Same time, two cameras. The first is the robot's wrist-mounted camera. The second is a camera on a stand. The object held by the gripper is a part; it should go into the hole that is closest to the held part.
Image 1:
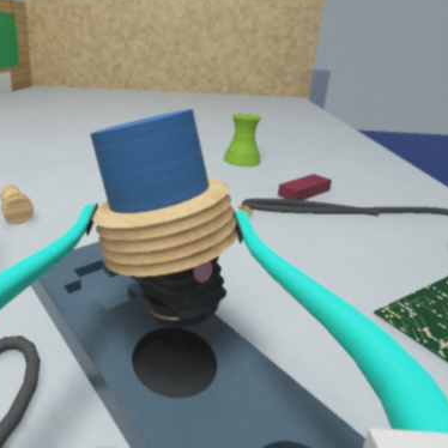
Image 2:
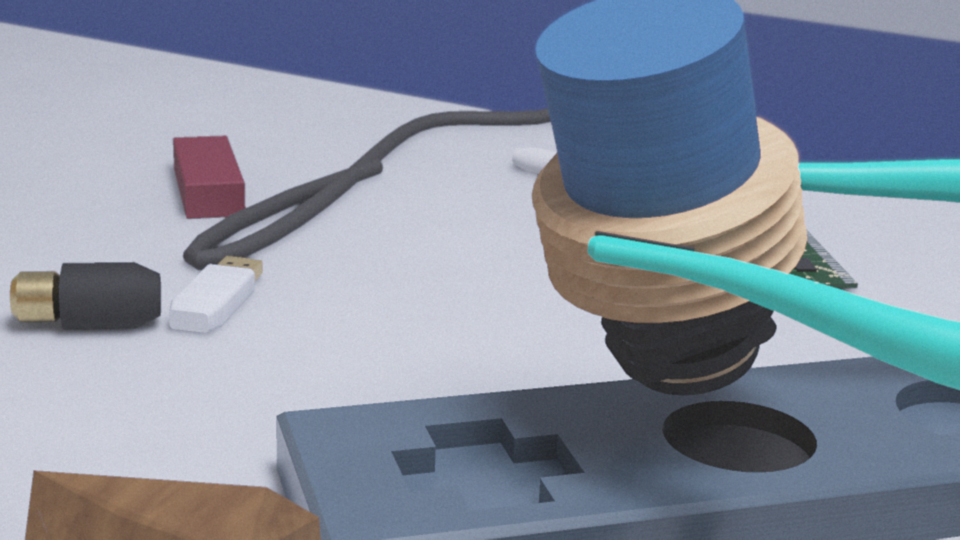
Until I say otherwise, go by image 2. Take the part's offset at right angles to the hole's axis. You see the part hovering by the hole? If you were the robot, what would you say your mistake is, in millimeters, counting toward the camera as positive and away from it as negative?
-7.1 mm
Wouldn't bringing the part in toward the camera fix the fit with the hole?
Yes
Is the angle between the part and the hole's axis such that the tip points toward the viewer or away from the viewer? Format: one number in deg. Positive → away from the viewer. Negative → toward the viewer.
13
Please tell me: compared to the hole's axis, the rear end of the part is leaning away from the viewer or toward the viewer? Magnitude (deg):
toward, 13°
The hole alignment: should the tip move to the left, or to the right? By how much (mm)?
right, 12.4 mm
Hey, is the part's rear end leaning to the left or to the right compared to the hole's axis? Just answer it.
left
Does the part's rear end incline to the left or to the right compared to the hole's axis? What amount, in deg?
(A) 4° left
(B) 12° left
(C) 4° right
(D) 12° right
B
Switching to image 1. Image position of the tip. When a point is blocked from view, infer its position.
(185, 306)
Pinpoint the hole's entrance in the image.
(174, 358)
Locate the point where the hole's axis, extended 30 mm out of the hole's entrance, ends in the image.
(177, 299)
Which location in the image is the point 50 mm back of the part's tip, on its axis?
(159, 198)
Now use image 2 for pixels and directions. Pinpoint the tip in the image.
(693, 355)
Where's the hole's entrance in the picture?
(739, 435)
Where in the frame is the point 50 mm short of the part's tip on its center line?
(662, 171)
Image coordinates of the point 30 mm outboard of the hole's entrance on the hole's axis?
(752, 315)
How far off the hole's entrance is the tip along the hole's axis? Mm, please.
15.5 mm
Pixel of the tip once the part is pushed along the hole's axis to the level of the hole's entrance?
(687, 415)
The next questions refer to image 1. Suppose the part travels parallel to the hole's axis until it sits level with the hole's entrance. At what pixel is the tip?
(183, 334)
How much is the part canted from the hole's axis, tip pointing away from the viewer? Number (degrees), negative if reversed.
-8
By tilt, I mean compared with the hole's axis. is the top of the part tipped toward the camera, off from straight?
no
